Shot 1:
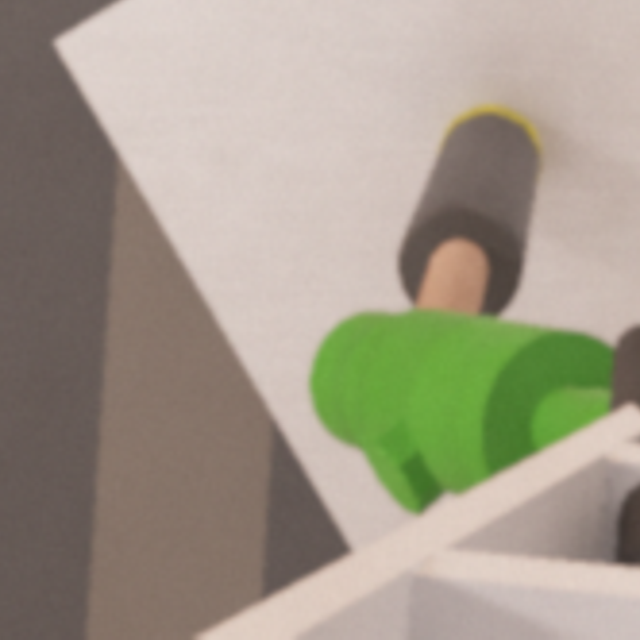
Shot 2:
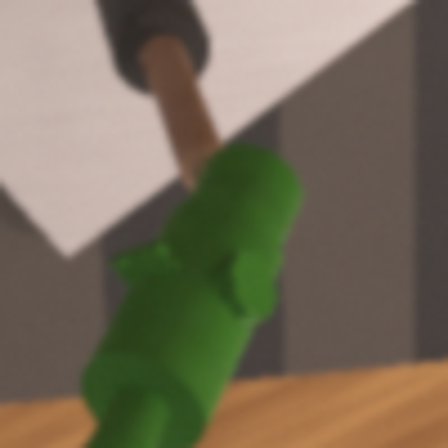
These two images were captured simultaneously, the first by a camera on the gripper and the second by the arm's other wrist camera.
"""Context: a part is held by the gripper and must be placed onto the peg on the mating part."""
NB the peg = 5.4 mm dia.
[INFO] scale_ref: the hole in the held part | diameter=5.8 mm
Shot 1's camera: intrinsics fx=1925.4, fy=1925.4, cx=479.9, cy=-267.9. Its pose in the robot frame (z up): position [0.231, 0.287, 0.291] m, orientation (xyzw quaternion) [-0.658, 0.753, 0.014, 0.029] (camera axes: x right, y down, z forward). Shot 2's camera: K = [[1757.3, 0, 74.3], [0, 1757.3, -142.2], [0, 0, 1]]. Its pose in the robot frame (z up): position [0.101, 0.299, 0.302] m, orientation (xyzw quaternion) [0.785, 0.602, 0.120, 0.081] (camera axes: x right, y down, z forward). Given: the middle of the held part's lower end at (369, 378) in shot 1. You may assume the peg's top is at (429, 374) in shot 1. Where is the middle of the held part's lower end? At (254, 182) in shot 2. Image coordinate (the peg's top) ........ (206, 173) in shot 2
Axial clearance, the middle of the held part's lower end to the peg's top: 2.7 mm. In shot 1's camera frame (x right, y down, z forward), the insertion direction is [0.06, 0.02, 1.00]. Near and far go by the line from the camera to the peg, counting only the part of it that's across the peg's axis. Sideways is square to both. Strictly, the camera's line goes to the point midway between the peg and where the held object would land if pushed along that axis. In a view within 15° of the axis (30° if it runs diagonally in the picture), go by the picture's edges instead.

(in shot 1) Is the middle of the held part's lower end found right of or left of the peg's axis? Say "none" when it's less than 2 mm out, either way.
left

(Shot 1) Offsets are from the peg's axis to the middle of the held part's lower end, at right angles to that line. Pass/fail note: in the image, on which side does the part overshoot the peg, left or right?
Left

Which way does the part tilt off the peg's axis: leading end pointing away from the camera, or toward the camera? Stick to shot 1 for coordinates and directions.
away

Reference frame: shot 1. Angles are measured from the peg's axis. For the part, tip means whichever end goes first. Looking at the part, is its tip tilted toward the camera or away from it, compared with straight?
away

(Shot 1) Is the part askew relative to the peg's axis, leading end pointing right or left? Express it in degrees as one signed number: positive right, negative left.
-24
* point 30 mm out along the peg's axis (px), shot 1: (386, 526)
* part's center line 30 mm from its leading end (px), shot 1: (555, 425)
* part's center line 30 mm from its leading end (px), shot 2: (147, 393)
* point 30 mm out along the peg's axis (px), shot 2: (263, 327)
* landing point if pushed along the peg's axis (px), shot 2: (249, 170)
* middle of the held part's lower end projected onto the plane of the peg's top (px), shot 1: (373, 367)
